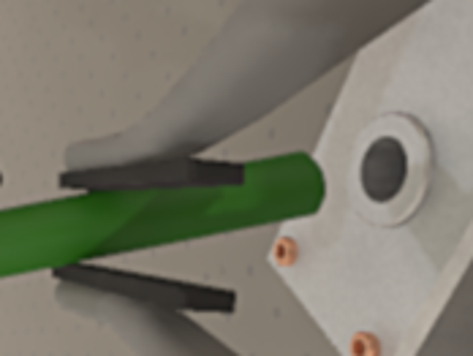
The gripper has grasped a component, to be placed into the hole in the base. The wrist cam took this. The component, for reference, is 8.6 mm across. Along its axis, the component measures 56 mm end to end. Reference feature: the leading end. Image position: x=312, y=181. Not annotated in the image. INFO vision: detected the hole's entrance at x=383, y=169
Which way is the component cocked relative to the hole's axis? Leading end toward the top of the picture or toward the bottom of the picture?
up

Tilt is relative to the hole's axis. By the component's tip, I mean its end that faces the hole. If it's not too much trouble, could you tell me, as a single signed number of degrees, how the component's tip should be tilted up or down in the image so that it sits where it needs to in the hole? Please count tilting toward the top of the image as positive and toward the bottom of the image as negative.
-16°

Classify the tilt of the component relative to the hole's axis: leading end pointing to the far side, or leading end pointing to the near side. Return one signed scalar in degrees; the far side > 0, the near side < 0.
-6

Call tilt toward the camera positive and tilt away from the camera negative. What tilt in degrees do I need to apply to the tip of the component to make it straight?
-6°

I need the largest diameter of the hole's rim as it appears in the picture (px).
68 px

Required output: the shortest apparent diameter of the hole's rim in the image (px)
47 px

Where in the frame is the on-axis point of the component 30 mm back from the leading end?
x=87, y=226

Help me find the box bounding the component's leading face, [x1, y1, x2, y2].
[299, 157, 326, 206]

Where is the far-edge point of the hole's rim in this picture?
x=360, y=167

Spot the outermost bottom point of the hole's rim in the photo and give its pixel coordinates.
x=378, y=203

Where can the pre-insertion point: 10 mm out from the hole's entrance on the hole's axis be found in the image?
x=315, y=163

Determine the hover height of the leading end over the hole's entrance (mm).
10.5 mm

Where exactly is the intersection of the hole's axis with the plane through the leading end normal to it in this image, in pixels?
x=312, y=162

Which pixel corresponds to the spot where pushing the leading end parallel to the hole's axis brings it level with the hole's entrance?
x=382, y=188
